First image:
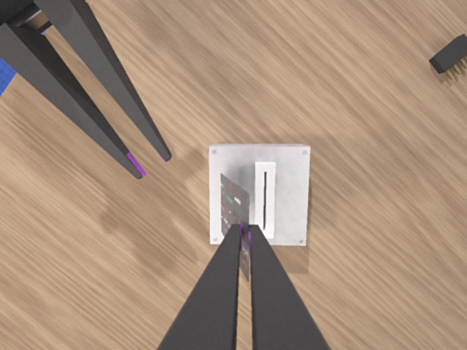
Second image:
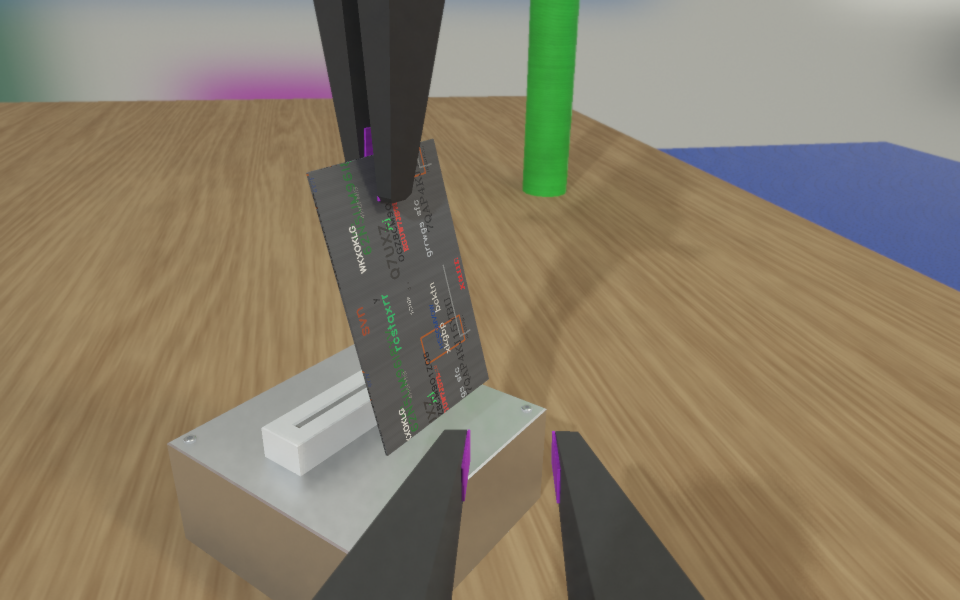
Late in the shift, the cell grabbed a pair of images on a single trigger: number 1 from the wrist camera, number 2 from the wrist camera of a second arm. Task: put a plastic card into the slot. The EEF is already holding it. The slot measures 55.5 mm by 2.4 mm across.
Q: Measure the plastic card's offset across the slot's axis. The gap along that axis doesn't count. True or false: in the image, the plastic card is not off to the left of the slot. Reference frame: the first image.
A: False
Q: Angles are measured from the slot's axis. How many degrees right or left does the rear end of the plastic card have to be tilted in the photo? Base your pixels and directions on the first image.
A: 16° left.
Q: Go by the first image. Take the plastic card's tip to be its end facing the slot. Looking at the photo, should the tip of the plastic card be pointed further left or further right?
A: It should be pointed further right.
